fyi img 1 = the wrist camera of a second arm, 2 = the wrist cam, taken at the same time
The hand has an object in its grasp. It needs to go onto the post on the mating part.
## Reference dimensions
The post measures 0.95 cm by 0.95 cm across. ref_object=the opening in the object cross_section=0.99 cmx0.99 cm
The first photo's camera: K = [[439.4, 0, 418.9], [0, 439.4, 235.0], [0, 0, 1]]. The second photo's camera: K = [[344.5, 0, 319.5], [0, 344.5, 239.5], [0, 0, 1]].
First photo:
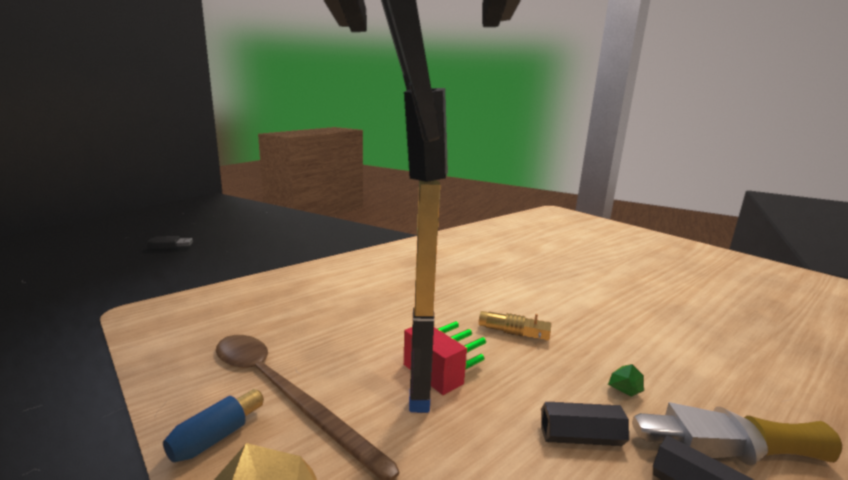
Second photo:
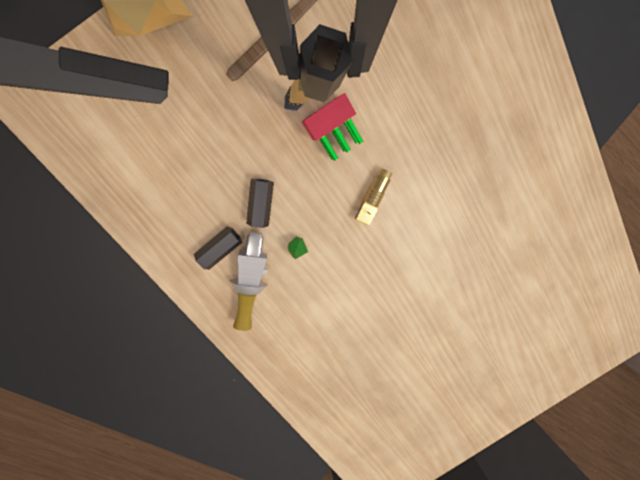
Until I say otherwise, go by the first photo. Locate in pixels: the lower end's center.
(429, 176)
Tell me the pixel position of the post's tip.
(429, 182)
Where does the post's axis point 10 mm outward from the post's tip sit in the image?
(430, 160)
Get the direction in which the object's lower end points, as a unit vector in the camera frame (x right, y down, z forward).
[0.06, 0.91, 0.40]
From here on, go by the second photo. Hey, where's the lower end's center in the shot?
(319, 81)
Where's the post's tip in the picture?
(309, 80)
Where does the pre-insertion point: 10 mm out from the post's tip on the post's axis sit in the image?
(311, 77)
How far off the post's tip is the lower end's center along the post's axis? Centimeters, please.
0.21 cm
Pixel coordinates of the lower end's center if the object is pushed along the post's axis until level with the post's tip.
(318, 81)
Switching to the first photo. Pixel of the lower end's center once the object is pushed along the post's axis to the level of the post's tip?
(428, 180)
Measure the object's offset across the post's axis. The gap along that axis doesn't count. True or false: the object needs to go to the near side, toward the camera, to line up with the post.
True
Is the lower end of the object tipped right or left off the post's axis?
right
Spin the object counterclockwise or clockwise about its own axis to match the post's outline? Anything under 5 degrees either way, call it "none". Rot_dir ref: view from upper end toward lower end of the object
counterclockwise
